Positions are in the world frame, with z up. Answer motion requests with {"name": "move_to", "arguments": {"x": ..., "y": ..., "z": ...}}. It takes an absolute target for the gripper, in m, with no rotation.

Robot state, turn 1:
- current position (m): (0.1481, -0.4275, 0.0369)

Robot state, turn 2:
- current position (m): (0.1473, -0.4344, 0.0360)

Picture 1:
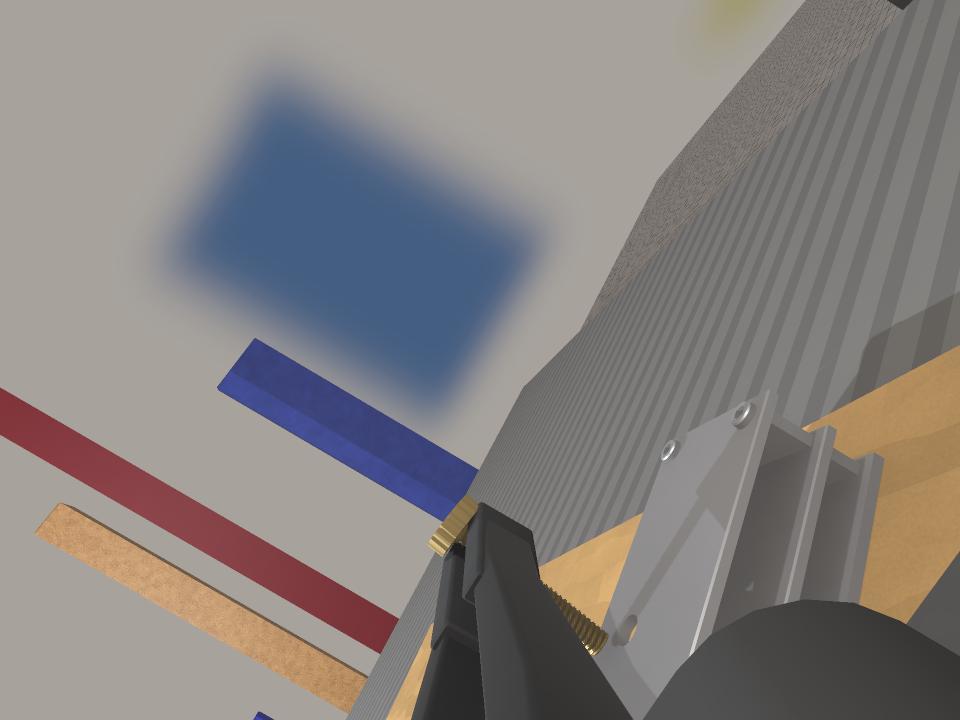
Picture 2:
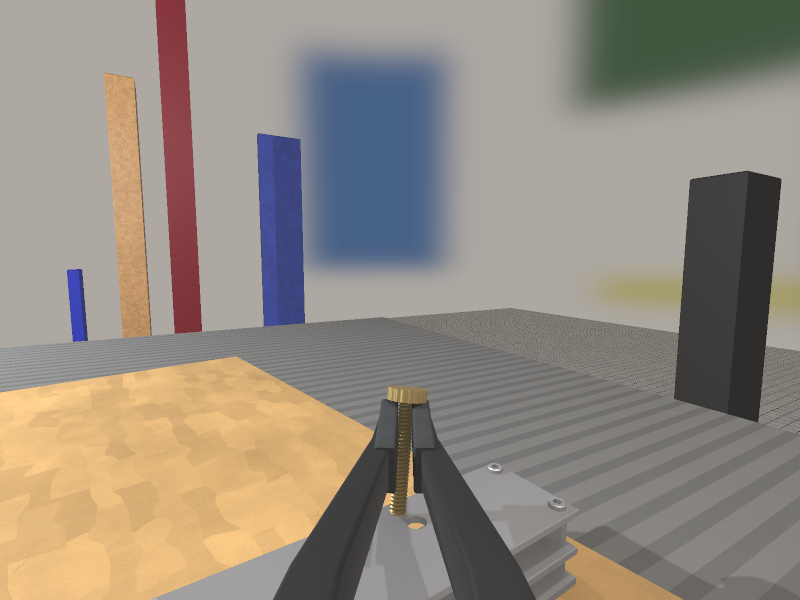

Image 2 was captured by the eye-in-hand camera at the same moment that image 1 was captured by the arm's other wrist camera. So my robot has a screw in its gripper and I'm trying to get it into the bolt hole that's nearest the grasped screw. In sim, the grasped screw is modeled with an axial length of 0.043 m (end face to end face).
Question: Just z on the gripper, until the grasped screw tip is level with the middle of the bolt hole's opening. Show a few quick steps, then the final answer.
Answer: Now at (0.1473, -0.4344, 0.0360)
Move by (0.0000, 0.0000, -0.0022)
x: 0.1473 + 0.0000 = 0.1473
y: -0.4344 + 0.0000 = -0.4344
z: 0.0360 - 0.0022 = 0.0338
Answer: {"name": "move_to", "arguments": {"x": 0.1473, "y": -0.4344, "z": 0.0338}}
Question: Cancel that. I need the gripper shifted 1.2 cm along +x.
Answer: {"name": "move_to", "arguments": {"x": 0.1593, "y": -0.4344, "z": 0.0360}}
